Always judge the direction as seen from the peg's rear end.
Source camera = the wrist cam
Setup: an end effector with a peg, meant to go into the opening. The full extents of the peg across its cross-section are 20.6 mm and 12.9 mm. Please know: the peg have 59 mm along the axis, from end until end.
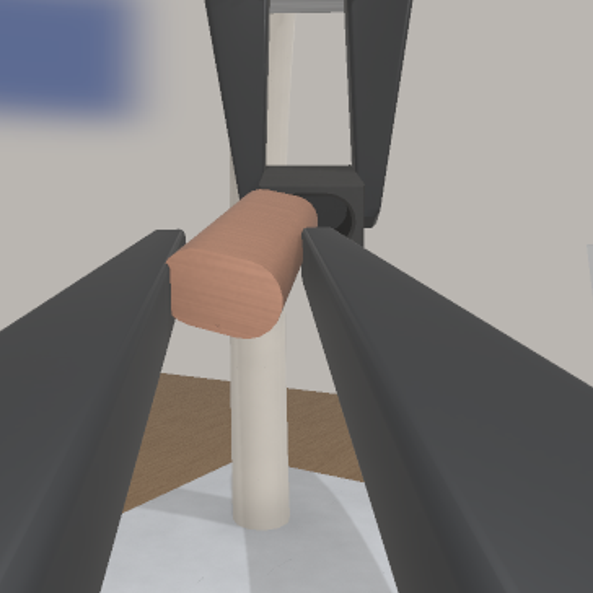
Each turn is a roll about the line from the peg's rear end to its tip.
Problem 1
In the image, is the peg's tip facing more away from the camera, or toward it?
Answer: away
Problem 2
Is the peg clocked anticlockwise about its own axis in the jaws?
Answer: no
